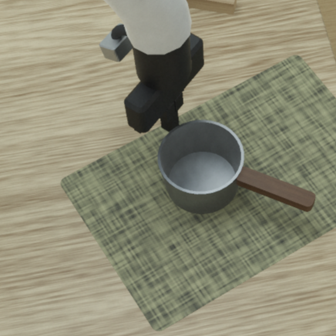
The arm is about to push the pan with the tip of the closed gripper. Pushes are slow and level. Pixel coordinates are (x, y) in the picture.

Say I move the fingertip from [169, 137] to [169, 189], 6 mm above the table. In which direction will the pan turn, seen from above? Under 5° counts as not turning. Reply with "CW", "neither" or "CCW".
CCW
